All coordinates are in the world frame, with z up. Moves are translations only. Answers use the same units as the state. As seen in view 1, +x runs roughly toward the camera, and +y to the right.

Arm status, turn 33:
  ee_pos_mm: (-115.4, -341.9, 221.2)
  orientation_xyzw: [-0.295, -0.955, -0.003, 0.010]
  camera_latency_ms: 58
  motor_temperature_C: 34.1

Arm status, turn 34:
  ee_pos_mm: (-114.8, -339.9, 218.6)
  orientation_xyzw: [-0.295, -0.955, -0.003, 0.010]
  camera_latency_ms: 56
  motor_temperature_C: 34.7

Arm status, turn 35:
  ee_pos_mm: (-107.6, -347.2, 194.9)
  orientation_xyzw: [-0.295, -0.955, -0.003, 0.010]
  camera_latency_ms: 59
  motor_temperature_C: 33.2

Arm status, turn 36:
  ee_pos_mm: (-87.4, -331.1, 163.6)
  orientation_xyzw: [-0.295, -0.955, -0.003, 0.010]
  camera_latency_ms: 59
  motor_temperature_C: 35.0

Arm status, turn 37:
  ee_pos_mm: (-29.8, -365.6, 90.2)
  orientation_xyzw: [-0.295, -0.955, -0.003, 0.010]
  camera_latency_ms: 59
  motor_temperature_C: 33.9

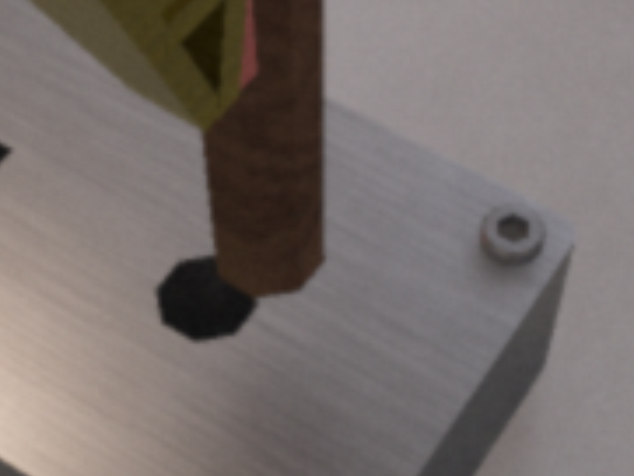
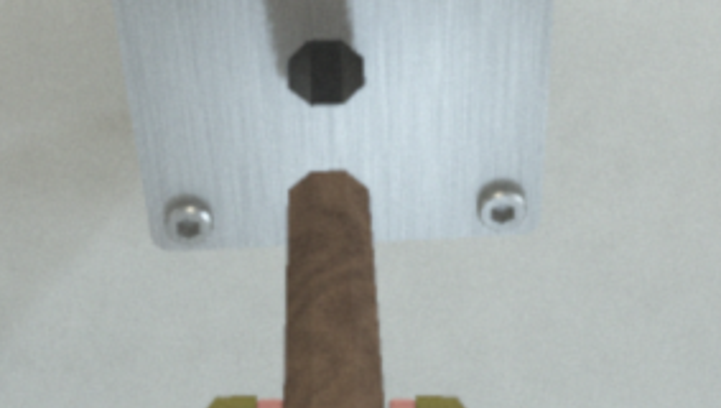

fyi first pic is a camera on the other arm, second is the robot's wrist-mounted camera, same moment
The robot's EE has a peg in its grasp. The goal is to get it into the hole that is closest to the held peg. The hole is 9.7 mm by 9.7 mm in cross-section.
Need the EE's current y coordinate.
-365.6

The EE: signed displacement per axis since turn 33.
(85.6, -23.7, -131.0)

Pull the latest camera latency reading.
59 ms

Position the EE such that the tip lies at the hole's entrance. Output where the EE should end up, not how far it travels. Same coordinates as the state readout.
(-34.3, -372.4, 75.6)
